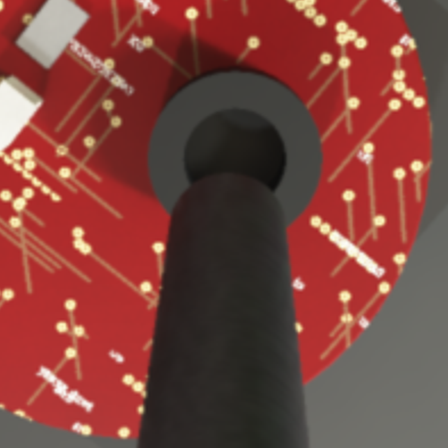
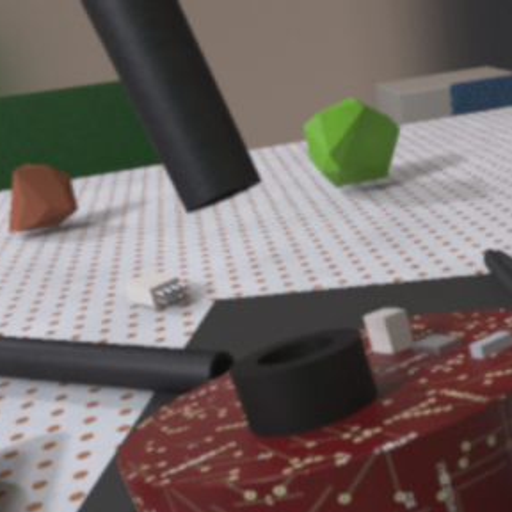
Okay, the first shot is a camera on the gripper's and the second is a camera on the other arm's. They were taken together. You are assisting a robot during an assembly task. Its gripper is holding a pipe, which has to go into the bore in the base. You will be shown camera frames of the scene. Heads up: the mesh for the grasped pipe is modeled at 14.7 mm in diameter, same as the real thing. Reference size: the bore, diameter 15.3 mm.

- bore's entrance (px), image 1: (234, 159)
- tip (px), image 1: (227, 228)
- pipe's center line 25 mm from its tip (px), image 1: (225, 309)
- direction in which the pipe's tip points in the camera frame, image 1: [0.07, -0.36, 0.93]
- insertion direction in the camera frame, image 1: [0.07, -0.21, 0.98]
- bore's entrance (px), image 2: (295, 350)
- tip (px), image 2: (224, 196)
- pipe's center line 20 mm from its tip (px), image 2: (170, 85)
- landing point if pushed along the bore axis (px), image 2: (277, 352)
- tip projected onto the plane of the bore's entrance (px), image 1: (227, 189)

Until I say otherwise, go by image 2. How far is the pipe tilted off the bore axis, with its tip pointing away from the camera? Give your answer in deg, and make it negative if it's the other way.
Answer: -5

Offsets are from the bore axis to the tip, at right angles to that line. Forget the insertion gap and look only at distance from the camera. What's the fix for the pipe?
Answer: Move it toward the camera.

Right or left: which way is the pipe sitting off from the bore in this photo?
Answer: left

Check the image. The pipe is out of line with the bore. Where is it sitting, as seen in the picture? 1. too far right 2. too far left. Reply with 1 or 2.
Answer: 2

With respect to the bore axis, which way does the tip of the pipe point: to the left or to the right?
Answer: right

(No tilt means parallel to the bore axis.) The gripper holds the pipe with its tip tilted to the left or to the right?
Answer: The tip is tilted to the right.

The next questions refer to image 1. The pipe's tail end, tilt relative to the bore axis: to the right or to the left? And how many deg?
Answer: 0 degrees
